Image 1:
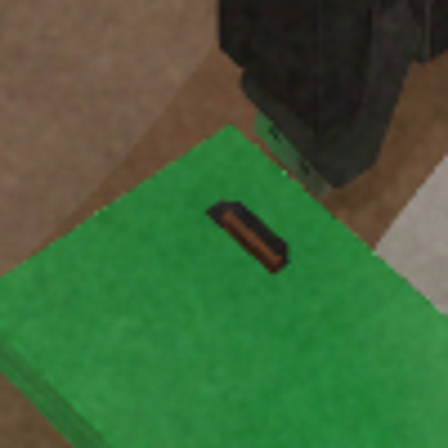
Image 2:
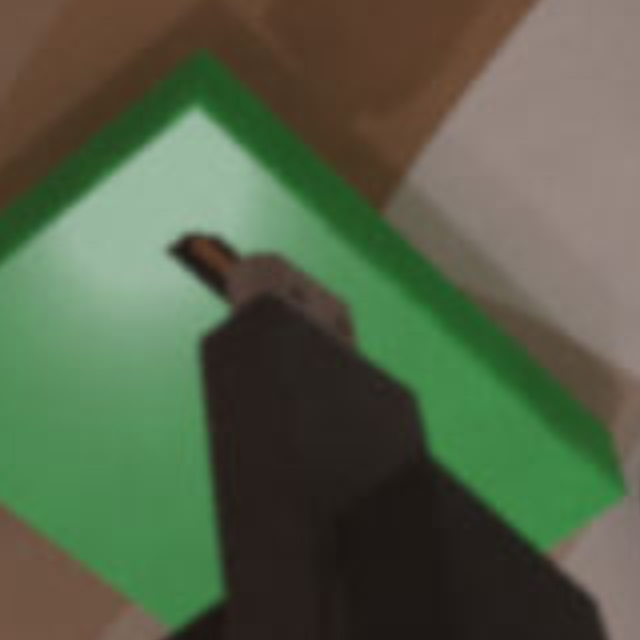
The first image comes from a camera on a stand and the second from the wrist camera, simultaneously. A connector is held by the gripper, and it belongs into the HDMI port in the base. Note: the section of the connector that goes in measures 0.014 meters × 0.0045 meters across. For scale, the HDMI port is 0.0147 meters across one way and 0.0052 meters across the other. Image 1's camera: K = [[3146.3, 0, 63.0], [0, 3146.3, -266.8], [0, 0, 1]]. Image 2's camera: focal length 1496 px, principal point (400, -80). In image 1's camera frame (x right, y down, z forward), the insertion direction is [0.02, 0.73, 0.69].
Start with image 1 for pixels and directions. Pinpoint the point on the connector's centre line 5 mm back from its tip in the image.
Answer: (302, 139)
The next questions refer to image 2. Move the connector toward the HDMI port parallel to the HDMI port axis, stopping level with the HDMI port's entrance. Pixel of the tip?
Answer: (296, 228)
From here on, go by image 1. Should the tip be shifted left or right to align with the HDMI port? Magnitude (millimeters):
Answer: Left, 6 mm
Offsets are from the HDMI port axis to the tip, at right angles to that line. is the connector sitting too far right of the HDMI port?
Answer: yes
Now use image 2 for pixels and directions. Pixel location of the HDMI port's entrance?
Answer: (235, 280)
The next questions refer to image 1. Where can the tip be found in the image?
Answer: (296, 157)
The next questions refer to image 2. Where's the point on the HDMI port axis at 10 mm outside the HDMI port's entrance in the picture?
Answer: (230, 347)
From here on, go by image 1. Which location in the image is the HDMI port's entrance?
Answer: (251, 233)
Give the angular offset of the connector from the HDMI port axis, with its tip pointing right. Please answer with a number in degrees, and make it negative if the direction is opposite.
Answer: -7.8
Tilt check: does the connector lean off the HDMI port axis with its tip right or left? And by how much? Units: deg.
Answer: Left, 7.8°
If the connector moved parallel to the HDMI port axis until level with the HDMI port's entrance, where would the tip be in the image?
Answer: (294, 201)
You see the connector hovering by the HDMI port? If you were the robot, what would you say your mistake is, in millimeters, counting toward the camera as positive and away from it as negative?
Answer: -6 mm
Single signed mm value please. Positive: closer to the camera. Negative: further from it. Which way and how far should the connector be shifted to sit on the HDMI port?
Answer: 6
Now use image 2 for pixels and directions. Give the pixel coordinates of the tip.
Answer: (296, 290)
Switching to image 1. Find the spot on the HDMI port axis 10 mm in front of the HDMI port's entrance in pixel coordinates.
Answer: (253, 189)
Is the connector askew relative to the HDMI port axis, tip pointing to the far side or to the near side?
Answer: Far side
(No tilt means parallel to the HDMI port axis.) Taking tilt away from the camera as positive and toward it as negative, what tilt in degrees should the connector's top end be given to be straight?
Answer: +8.1°
